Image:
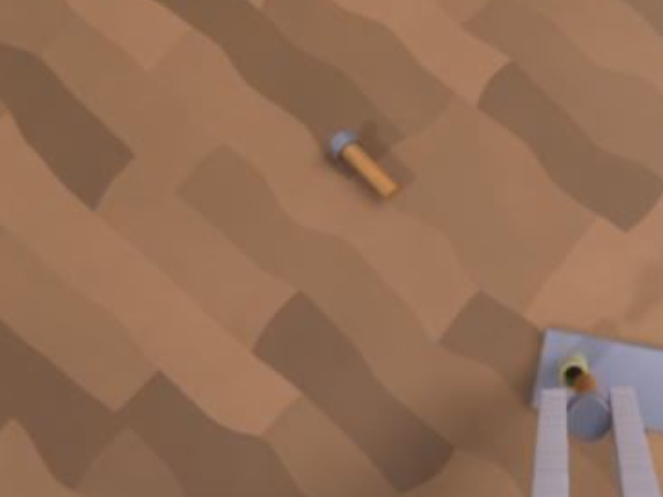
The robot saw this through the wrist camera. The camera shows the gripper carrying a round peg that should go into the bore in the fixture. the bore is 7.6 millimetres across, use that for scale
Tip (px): (585, 383)
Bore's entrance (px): (574, 376)
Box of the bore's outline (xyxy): [563, 365, 584, 388]
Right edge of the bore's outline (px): (584, 376)
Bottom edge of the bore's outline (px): (574, 388)
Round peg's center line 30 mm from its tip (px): (588, 417)
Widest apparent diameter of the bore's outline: 22 px
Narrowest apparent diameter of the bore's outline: 21 px
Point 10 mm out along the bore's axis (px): (574, 384)
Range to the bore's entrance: 18.3 cm
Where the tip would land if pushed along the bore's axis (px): (584, 377)
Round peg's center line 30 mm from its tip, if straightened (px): (590, 412)
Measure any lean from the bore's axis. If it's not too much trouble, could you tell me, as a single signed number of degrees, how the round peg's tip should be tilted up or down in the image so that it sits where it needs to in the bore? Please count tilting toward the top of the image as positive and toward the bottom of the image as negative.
-3°
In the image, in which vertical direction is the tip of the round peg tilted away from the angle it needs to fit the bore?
Up
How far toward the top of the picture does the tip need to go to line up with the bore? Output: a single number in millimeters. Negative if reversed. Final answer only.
0.1
